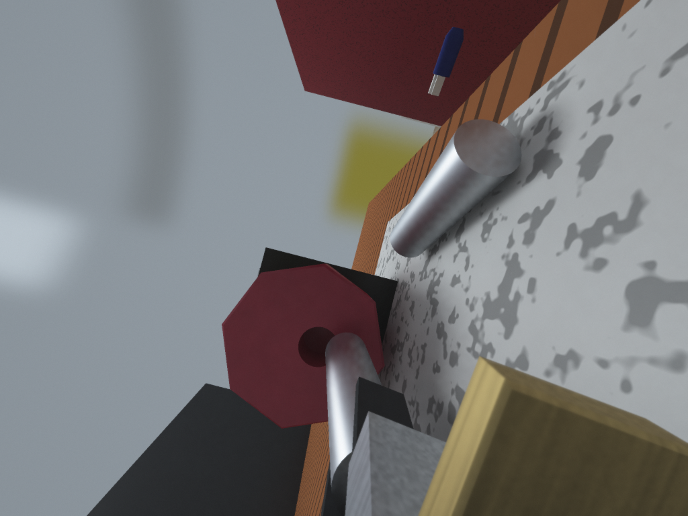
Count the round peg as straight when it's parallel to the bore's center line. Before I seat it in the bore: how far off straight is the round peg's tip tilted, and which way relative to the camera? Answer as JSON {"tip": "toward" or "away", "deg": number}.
{"tip": "toward", "deg": 5.5}
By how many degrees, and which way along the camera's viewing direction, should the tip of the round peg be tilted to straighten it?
5.5° away from the camera
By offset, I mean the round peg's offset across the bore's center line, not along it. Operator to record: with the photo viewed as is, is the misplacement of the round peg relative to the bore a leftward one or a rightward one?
Rightward
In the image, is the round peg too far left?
No
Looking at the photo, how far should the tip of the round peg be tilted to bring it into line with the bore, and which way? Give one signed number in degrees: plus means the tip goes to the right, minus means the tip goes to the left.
4.1°
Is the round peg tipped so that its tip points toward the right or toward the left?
Its tip points toward the left.
